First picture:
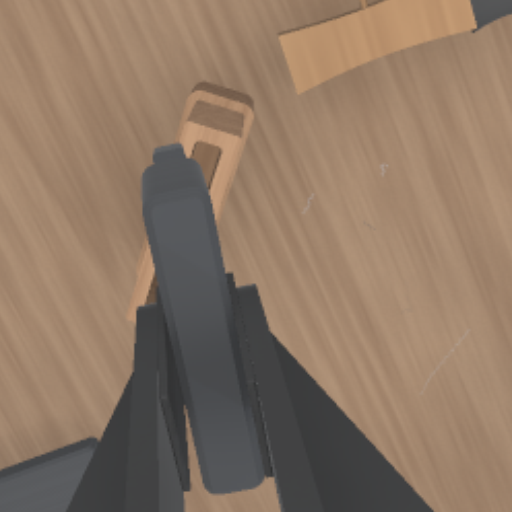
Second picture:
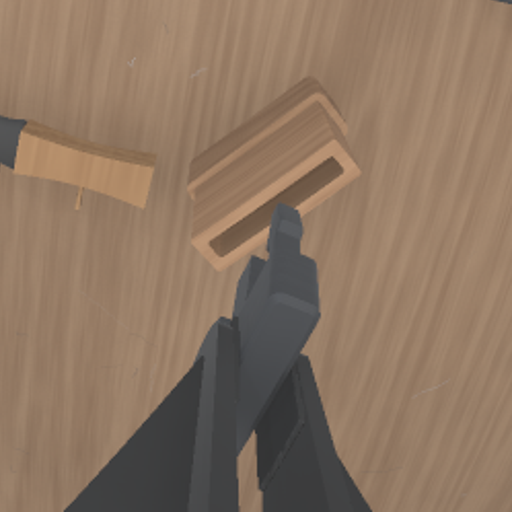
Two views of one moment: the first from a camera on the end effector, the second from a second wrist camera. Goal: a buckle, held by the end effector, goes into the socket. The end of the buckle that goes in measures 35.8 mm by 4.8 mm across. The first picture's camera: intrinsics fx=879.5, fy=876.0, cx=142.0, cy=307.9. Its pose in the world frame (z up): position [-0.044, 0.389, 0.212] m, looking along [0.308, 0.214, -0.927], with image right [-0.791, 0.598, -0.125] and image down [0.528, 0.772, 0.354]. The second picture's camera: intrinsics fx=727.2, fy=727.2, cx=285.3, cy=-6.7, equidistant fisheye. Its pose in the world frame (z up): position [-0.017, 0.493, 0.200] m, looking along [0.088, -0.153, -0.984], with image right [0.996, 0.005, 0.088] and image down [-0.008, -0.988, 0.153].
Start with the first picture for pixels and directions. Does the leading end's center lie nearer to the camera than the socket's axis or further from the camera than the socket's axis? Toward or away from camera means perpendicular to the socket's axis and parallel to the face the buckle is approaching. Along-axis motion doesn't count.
nearer
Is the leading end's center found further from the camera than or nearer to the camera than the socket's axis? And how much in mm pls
6.3 mm nearer
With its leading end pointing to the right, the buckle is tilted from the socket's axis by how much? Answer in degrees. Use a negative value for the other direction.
-7
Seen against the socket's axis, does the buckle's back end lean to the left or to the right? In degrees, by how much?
7 degrees right
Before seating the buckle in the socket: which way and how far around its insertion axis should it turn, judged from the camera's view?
clockwise 28°
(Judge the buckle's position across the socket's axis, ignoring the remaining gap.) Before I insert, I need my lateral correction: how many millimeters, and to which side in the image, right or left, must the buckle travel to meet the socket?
1.3 mm, left
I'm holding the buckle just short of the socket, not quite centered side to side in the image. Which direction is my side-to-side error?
Rightward.
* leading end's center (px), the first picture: (186, 239)
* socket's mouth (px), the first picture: (181, 232)
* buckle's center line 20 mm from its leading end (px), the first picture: (194, 279)
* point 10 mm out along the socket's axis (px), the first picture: (176, 247)
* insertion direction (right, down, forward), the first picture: [0.13, -0.35, 0.93]
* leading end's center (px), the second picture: (255, 272)
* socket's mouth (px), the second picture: (275, 208)
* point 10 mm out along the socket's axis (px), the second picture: (278, 228)
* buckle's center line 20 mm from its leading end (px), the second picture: (250, 320)
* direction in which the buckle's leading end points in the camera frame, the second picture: [0.01, -0.07, 1.00]
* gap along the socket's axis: 24.0 mm
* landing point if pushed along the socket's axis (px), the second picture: (250, 220)
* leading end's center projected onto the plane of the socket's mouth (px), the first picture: (196, 204)
